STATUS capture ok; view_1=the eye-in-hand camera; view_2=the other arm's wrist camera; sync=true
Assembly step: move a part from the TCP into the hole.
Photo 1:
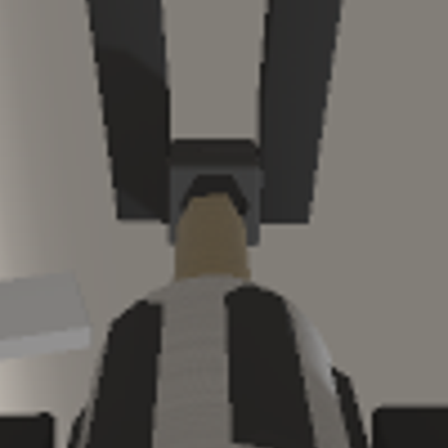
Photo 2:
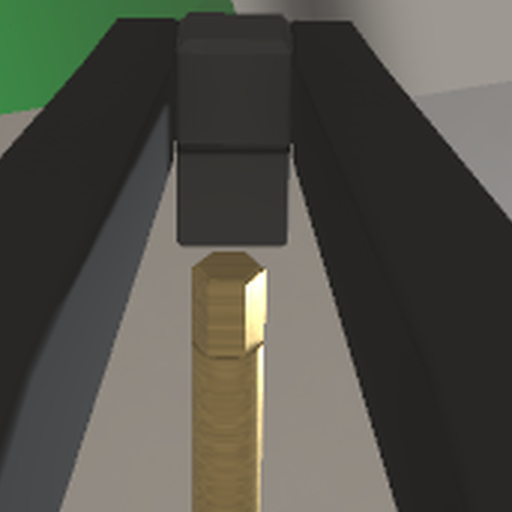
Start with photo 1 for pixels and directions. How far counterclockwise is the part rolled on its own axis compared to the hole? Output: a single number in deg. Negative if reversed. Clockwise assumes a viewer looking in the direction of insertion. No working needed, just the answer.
2
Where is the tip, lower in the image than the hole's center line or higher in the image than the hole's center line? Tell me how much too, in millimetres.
1 mm lower
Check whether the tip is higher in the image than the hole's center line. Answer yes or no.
no
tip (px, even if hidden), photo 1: (211, 224)
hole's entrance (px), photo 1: (214, 205)
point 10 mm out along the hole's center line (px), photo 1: (214, 220)
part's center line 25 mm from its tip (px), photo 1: (211, 264)
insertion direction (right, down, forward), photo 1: [-0.06, -0.28, 0.96]
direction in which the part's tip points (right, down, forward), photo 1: [-0.06, -0.28, 0.96]
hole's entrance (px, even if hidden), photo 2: (232, 224)
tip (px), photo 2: (228, 265)
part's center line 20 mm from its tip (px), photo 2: (226, 409)
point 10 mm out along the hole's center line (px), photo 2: (231, 301)
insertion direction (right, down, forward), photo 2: [0.03, -0.94, -0.35]
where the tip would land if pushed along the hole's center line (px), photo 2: (228, 219)
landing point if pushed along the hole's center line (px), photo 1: (210, 215)
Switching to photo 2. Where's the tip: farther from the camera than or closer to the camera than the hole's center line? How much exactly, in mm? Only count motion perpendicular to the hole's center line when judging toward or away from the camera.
1 mm farther
